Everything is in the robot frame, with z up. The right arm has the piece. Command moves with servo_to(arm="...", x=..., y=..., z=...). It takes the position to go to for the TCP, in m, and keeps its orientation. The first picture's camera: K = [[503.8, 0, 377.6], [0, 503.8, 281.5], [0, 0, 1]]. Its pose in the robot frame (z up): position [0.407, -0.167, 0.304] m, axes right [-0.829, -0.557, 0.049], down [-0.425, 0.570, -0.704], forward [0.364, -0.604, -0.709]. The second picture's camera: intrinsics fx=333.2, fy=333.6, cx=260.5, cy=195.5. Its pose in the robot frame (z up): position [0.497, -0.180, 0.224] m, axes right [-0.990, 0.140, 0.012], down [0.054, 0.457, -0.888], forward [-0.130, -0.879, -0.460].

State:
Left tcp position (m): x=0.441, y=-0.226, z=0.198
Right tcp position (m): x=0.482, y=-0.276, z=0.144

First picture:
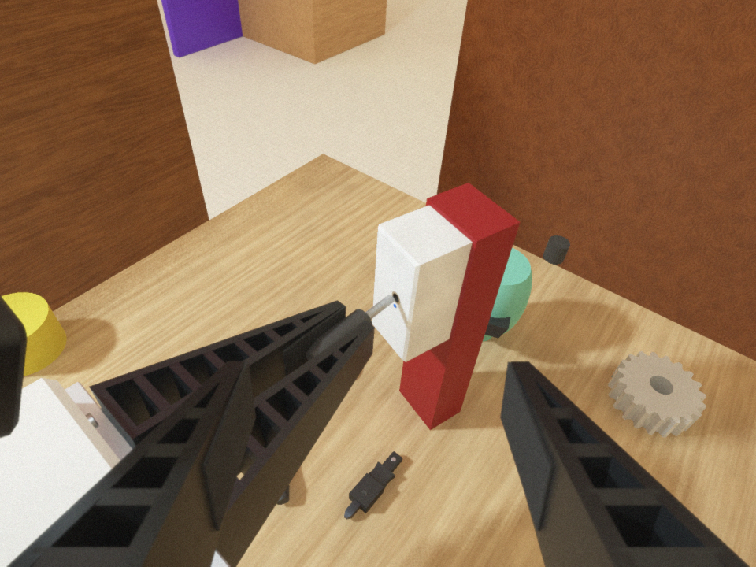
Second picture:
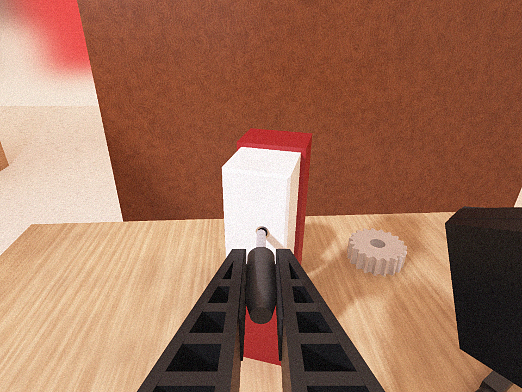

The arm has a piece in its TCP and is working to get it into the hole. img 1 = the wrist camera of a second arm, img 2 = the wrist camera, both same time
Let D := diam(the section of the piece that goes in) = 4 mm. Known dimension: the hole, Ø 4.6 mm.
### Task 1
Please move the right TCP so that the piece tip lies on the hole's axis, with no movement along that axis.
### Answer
servo_to(arm="right", x=0.482, y=-0.276, z=0.143)
